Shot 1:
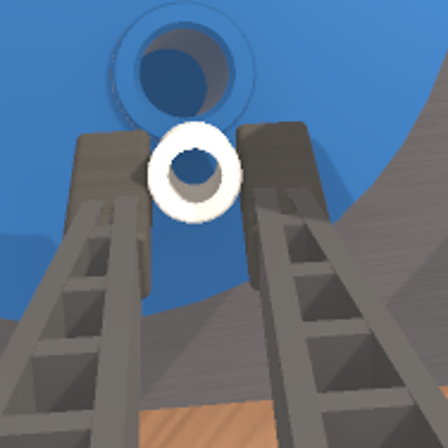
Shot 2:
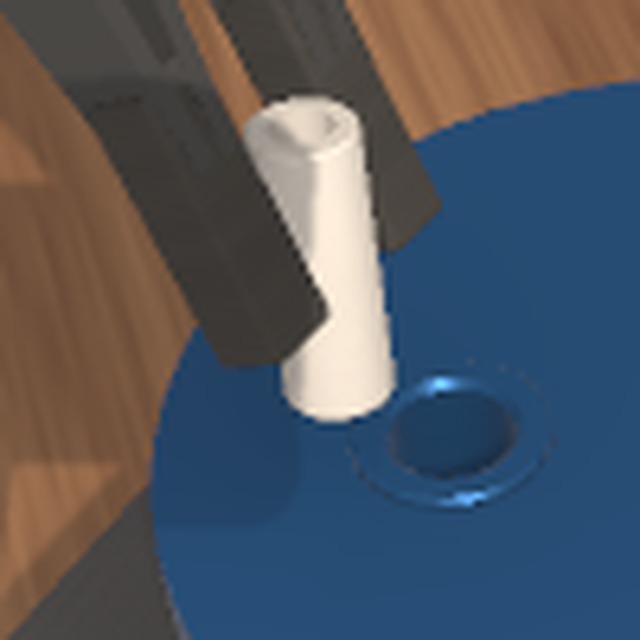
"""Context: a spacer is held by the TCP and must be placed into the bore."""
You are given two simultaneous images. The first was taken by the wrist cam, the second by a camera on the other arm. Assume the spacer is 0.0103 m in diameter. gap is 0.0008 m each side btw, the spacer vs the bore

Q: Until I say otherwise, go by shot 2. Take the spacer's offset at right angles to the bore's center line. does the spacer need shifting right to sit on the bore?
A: yes
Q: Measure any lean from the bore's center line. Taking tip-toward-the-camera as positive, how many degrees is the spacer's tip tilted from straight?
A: 7 degrees
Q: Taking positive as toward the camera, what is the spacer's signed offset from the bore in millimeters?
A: -6.7 mm
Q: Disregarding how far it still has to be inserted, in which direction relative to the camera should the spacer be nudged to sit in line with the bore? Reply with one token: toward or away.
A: toward
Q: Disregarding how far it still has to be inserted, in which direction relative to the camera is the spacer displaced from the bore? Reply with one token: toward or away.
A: away
